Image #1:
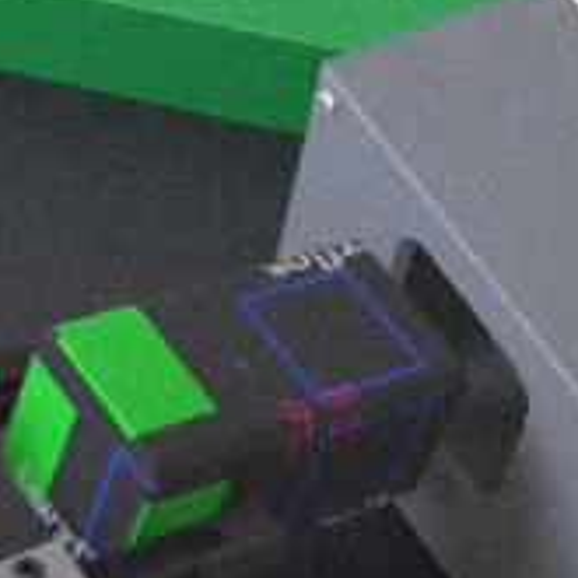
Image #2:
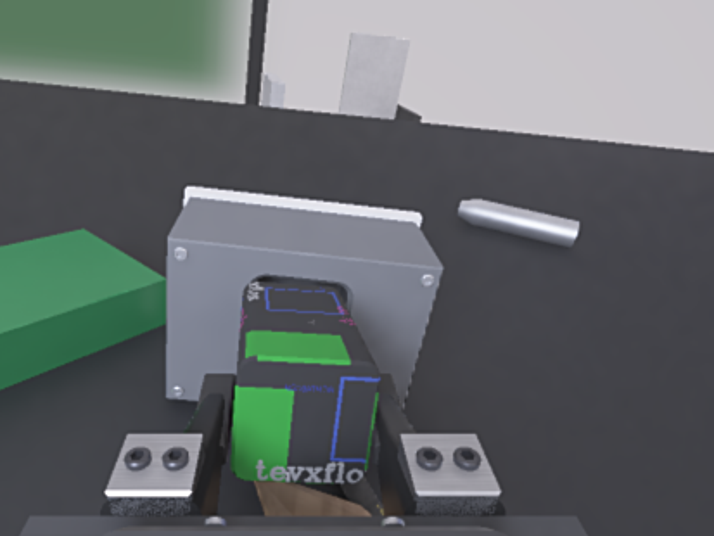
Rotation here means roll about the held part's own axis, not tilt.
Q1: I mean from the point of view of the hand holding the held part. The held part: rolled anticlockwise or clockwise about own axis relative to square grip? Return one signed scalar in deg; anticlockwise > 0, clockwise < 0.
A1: -5
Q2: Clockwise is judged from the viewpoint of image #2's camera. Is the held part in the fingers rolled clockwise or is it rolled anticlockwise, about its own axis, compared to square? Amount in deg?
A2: 5° clockwise
